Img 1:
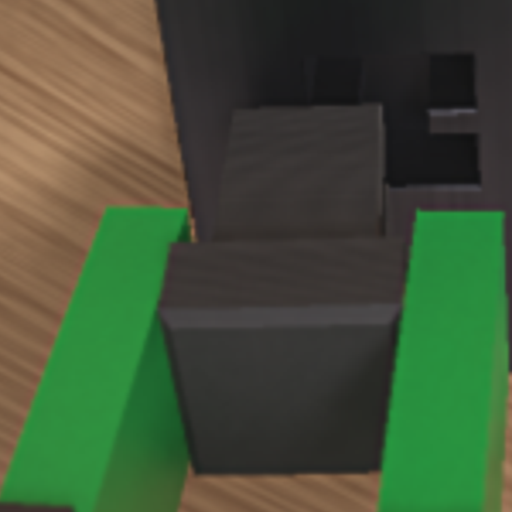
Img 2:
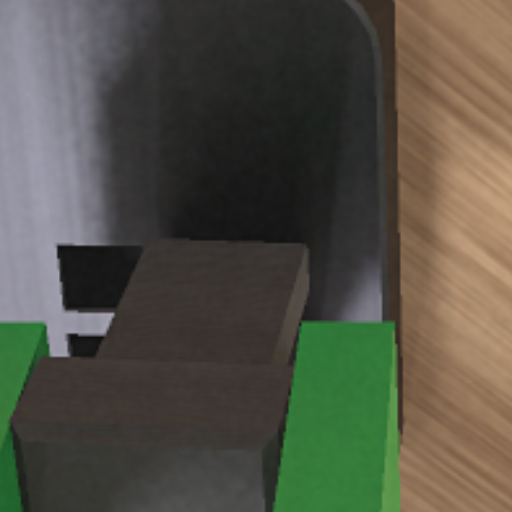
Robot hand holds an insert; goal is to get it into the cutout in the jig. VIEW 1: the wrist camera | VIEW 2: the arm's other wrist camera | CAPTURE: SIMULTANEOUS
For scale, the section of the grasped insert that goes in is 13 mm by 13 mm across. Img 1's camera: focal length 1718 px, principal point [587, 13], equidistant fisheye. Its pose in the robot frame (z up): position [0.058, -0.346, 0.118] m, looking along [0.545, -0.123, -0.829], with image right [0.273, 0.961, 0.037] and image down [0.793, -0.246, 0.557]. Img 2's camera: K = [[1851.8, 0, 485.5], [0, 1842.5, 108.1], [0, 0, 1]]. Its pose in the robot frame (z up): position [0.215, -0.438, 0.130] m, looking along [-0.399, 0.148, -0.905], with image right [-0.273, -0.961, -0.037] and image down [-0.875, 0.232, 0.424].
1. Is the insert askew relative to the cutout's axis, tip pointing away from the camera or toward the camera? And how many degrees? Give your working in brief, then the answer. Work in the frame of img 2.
If it were straight, the insert would be seen about 33° from end-on
It's seen about 35° from end-on
Its tail end leans 35 - 33 = 2° away from the camera, so its tip points toward the camera
=> toward, 2°
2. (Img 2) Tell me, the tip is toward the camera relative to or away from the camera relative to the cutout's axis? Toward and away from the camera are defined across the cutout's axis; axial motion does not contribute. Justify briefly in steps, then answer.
Img 2: tip at [232, 308], cutout at [154, 324]
Img 1: tip at [314, 165], cutout at [392, 124]
Let g be the gap along the axis, d the offset away from img 2's camera, and s the offset to the right in img 2
s ≈ 5.7 mm
In img 2 it looks -3.4 mm out along the axis: 0.56 g + 0.83 d - 0.03 s = -3.4
In img 1 it looks 4.3 mm out along the axis: 0.61 g - 0.77 d - 0.16 s = 4.3
Solving: g = 2.0 mm, d = -5.2 mm
=> toward
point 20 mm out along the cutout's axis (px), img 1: [379, 276]
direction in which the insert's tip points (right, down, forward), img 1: [-0.07, -0.54, 0.84]
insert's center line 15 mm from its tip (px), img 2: [195, 415]
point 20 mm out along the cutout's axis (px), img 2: [101, 465]
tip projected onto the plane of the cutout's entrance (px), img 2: [236, 296]
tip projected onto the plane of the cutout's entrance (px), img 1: [316, 151]
